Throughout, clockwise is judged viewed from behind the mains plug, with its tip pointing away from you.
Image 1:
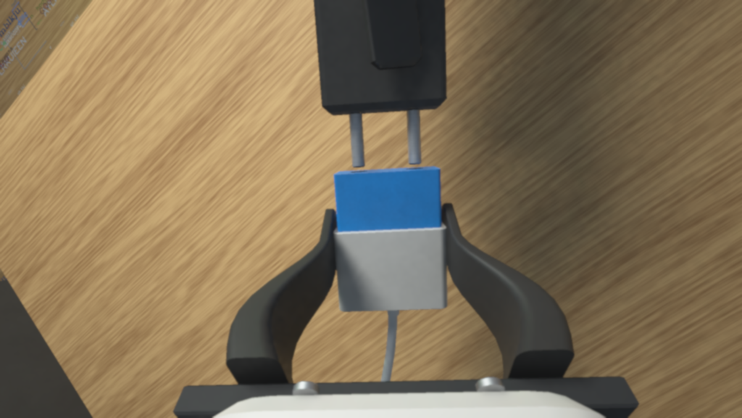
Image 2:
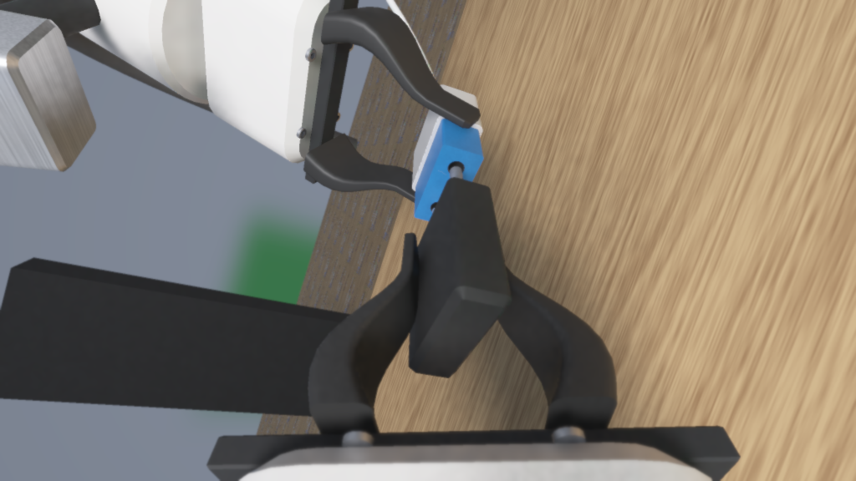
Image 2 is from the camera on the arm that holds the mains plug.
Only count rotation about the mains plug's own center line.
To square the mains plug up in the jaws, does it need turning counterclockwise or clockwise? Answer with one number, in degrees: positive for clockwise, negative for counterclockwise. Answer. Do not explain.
-23
